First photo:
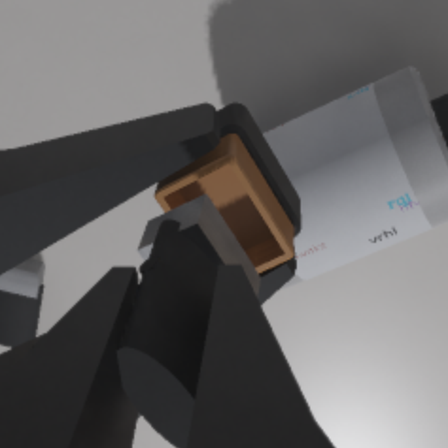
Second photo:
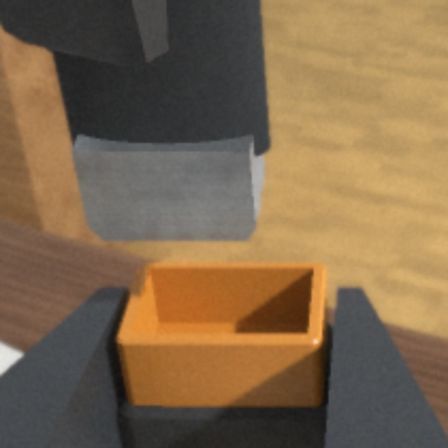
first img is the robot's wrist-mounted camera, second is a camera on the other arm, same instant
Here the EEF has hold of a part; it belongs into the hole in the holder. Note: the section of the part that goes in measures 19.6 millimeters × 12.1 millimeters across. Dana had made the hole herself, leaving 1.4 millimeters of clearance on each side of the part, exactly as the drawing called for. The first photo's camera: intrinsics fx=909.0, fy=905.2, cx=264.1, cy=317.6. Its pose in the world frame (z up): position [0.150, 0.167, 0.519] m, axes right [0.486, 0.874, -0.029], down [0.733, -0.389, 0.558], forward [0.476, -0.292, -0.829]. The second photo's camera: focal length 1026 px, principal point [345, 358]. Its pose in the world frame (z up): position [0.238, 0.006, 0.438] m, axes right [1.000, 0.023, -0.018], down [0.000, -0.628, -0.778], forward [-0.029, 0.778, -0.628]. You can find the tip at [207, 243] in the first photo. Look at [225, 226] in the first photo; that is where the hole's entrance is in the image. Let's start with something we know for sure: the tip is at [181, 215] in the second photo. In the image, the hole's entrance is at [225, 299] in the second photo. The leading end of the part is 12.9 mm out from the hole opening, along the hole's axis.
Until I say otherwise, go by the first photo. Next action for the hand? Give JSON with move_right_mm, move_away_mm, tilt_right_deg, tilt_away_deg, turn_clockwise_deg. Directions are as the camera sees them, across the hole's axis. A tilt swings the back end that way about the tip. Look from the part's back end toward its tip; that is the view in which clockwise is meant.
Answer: {"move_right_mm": 2.9, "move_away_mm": 3.0, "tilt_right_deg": 3, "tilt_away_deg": -2, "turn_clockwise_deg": 0}

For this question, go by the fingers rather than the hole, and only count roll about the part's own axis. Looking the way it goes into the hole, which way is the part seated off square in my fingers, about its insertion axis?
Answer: Counterclockwise
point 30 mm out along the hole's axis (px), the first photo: [214, 310]
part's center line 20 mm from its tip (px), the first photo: [191, 305]
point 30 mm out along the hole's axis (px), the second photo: [201, 80]
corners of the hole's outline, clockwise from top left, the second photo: [149, 267], [313, 267], [308, 334], [129, 333]
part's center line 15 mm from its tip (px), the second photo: [165, 104]
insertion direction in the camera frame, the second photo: [0.01, 0.78, 0.63]
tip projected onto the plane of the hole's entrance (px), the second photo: [193, 301]
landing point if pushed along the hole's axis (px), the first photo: [212, 210]
